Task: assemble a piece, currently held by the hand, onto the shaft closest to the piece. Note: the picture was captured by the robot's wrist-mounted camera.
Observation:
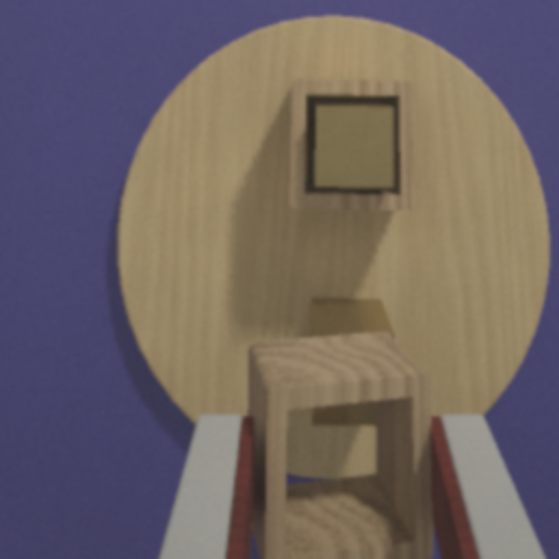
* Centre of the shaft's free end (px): (354, 379)
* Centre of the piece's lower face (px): (320, 416)
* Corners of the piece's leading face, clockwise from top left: (248, 342), (390, 330), (392, 490), (245, 510)
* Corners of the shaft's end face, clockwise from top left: (313, 333), (394, 335), (395, 426), (312, 425)
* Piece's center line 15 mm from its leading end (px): (341, 456)
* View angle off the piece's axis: 28°
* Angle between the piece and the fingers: 16°
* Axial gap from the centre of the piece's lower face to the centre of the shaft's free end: 0.0139 m
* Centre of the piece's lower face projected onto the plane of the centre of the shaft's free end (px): (319, 389)
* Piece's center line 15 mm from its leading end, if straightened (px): (323, 452)

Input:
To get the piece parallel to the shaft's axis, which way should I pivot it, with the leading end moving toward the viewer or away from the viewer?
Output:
Away

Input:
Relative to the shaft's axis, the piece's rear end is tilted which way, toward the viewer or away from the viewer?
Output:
Away

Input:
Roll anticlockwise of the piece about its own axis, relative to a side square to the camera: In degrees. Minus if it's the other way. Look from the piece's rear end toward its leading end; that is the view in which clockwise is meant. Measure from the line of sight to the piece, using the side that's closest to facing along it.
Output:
-29

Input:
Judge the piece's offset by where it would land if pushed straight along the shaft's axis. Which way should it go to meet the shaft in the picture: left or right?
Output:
Right

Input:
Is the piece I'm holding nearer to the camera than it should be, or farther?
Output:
It's farther than it should be.

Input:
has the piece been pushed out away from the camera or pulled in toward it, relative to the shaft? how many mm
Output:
pushed out away from the camera, 0.8 mm

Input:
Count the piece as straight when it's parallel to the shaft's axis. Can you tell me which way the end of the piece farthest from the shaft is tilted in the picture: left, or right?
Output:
Right

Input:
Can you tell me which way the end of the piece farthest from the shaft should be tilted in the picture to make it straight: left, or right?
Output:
Left
